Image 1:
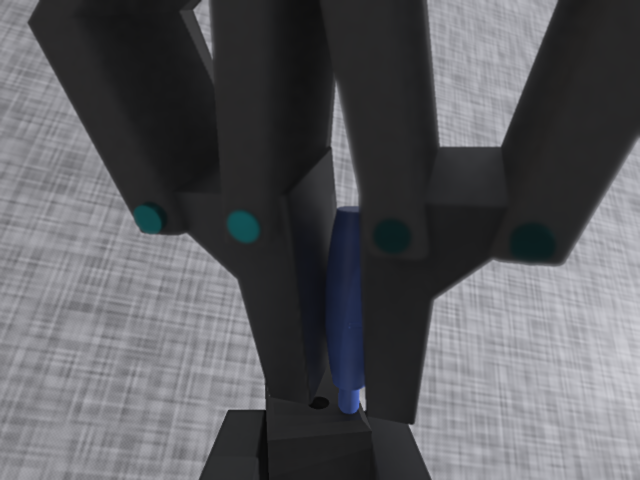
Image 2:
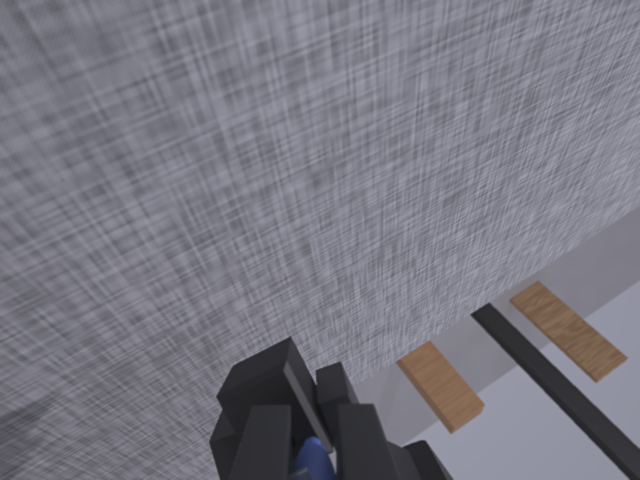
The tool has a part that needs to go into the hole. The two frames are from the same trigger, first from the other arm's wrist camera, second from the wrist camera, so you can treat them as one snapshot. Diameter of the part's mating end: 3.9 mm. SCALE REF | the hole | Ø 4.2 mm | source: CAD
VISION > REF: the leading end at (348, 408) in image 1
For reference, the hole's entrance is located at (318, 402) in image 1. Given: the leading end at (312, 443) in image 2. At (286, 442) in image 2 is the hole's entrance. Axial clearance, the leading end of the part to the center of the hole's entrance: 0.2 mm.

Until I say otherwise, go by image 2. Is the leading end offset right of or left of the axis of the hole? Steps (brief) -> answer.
Leading end at (312, 443), hole at (286, 442)
Gap along the axis ≈ 0.2 mm
Pushed straight in, it lands at (312, 443)
Its miss has a component of 26.1 px right
Scale that way ≈ 4.32 px/mm
Offset = 26.1 / 4.32 = 6.0 mm
Answer: Right
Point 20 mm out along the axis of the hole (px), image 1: (318, 305)
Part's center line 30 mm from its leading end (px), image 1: (353, 254)
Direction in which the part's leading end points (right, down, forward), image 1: [-0.01, 0.97, 0.24]
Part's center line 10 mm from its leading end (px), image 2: (313, 466)
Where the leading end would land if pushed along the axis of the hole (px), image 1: (348, 409)
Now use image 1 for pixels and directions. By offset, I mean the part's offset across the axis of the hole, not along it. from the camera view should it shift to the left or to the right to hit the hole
to the left
